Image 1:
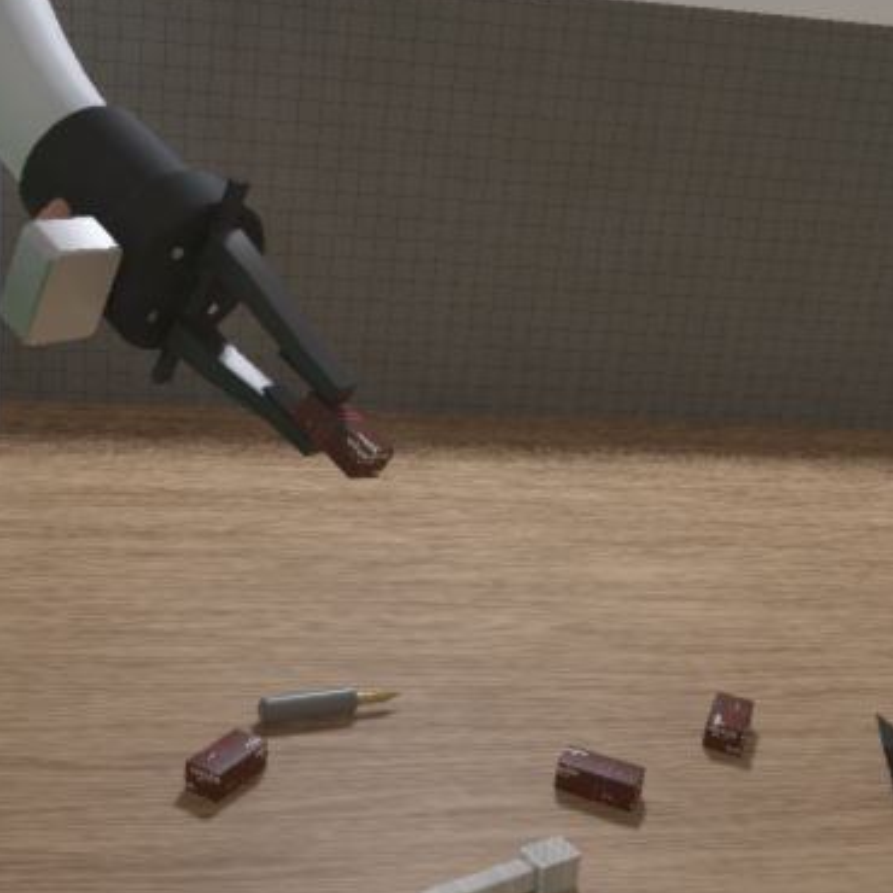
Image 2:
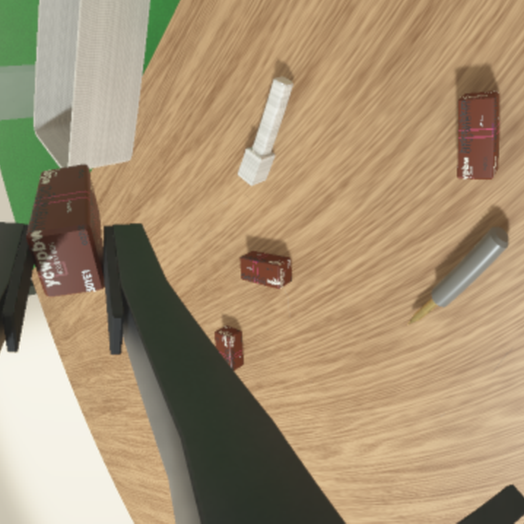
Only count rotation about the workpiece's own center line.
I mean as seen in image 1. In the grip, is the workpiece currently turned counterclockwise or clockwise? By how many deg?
clockwise, 12 deg

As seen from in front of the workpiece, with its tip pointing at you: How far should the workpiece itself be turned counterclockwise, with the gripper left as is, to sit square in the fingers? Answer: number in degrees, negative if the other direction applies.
12
